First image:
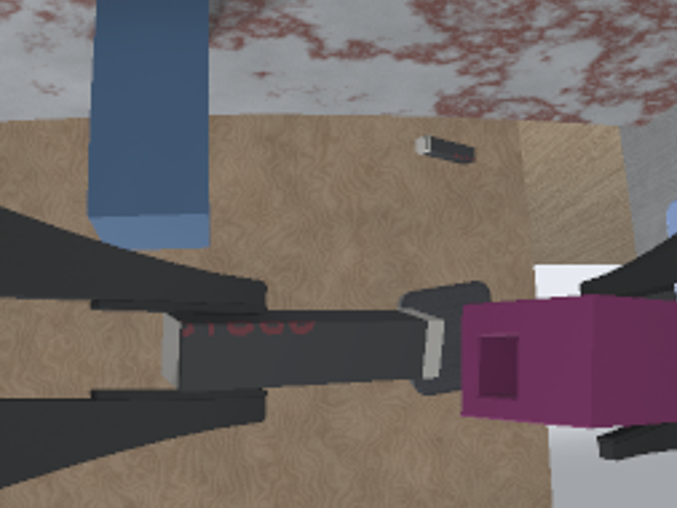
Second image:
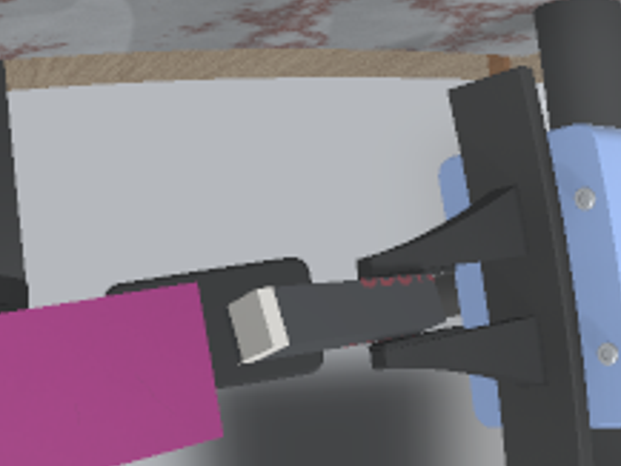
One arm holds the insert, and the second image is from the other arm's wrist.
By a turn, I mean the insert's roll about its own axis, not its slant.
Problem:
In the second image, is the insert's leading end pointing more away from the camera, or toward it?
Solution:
Toward

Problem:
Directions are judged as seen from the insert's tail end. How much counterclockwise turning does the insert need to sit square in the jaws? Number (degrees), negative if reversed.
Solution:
13

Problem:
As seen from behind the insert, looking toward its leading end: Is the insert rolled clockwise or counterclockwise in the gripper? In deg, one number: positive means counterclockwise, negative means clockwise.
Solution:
-13

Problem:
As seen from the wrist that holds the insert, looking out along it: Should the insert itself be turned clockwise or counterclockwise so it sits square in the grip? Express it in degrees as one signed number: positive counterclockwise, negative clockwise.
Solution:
13
